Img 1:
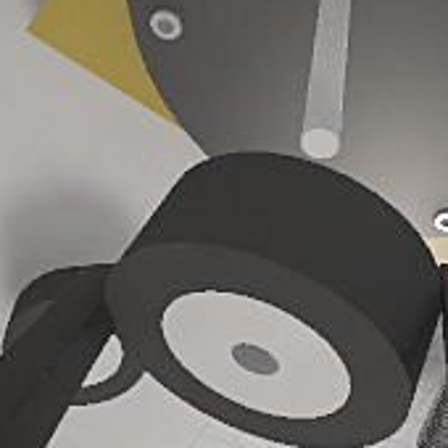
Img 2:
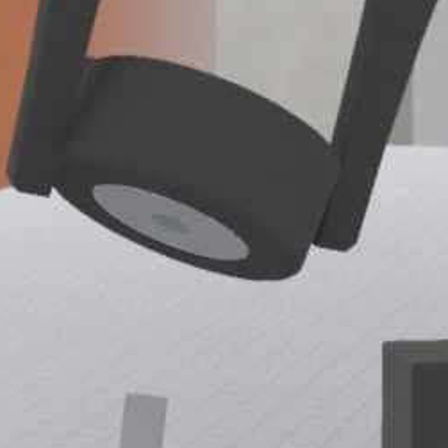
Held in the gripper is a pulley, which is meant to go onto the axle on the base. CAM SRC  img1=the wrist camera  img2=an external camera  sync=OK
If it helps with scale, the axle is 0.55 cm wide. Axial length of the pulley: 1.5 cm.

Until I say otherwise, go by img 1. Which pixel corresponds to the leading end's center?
[303, 263]
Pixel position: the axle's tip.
[320, 144]
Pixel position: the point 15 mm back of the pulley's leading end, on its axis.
[255, 358]
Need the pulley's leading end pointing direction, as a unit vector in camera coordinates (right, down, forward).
[0.28, -0.69, 0.67]
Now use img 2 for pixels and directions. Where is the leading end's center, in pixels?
[169, 223]
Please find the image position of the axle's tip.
[146, 396]
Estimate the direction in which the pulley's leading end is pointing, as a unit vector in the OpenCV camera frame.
[-0.39, 0.88, -0.26]
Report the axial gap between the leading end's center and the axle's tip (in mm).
23 mm
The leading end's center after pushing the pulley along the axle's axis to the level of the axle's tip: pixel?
[148, 397]
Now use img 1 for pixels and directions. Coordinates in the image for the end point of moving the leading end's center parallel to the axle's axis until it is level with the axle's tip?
[316, 147]
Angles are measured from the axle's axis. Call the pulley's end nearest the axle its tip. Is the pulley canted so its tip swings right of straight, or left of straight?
Right
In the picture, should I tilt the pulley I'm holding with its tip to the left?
Yes
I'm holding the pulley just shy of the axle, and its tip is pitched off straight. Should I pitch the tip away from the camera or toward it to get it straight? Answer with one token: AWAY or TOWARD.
AWAY
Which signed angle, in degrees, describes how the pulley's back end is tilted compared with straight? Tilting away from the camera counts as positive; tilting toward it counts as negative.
+3°
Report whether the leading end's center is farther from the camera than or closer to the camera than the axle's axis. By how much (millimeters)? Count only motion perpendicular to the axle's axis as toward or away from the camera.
farther, 1 mm
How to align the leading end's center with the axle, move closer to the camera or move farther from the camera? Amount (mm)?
closer, 1 mm
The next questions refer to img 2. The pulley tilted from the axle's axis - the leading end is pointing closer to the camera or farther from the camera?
closer
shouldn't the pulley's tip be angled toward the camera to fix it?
no
